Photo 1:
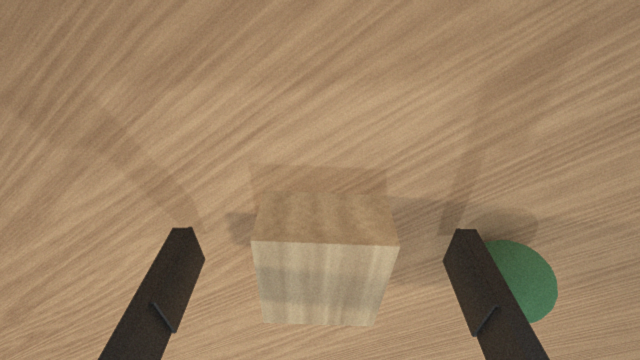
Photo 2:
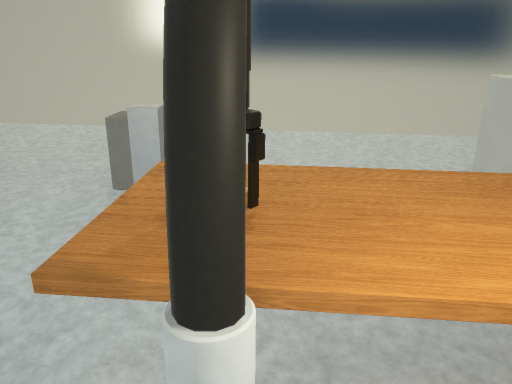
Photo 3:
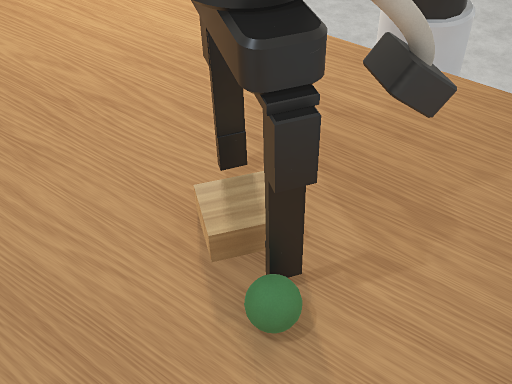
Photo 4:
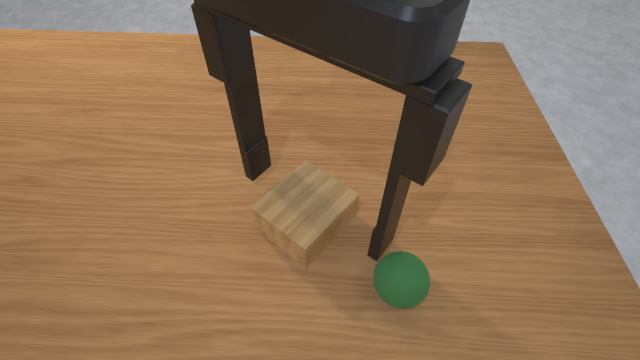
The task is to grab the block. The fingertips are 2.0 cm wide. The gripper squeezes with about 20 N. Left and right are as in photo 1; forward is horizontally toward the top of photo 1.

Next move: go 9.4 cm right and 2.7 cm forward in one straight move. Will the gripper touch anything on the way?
Yes.
